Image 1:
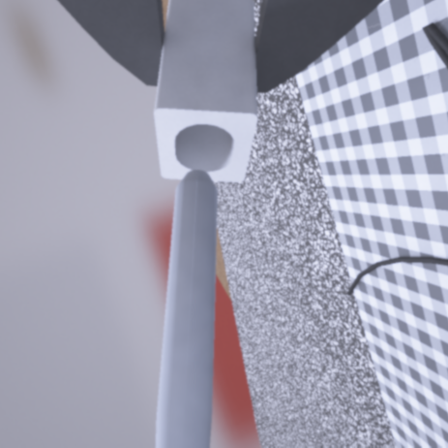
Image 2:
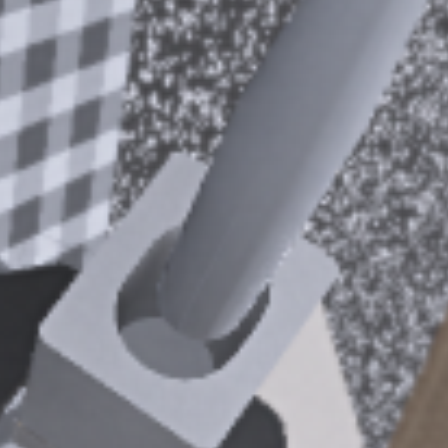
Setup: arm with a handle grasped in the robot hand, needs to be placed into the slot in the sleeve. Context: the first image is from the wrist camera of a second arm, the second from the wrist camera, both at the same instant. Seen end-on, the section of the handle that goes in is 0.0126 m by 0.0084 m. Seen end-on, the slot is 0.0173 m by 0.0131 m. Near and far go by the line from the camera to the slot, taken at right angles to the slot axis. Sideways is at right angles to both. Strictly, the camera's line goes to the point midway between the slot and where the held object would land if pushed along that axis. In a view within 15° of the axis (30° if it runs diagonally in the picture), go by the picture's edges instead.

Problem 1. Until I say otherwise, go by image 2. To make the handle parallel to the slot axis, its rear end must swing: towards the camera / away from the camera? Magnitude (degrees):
0.0°
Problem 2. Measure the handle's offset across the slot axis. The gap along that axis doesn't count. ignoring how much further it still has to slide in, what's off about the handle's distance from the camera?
it's too close
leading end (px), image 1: (197, 180)
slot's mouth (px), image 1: (204, 150)
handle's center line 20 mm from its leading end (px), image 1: (192, 271)
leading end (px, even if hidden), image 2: (207, 292)
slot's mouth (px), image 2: (194, 299)
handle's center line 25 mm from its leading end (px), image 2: (256, 202)
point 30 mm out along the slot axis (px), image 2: (248, 197)
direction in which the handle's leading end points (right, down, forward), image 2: [-0.32, 0.18, 0.93]
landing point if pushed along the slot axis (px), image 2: (193, 319)
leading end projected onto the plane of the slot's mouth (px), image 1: (199, 145)
